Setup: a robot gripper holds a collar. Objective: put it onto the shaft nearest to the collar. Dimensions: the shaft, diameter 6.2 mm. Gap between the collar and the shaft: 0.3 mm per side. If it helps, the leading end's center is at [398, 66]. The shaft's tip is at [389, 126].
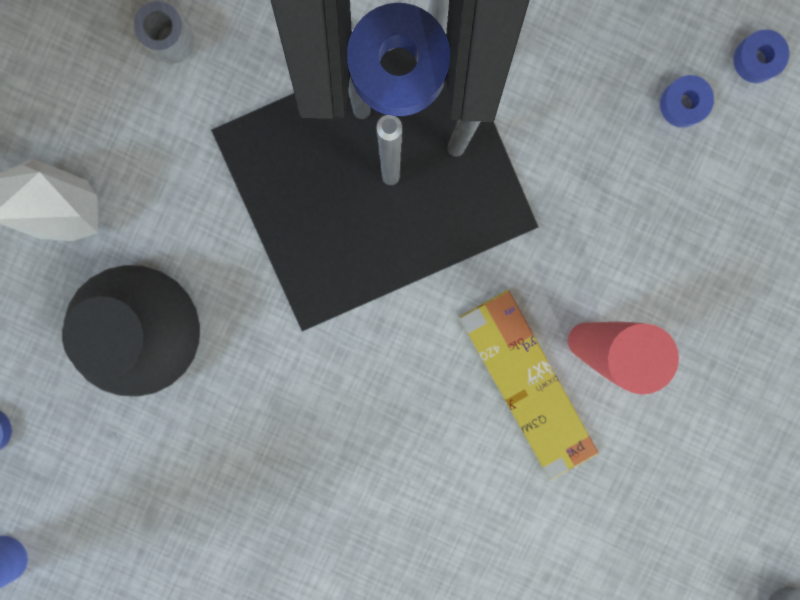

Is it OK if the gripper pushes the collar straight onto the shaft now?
No. Shift the collar 2 mm left and 1 mm toward the camera. Then slide it straight on.
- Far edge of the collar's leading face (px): [398, 16]
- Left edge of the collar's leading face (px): [349, 66]
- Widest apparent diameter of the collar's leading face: 100 px
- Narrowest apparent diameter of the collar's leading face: 97 px
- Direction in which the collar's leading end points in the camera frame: [-0.01, -0.04, 1.00]

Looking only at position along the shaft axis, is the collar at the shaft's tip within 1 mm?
No
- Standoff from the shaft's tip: 33 mm
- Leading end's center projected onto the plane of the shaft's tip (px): [397, 123]
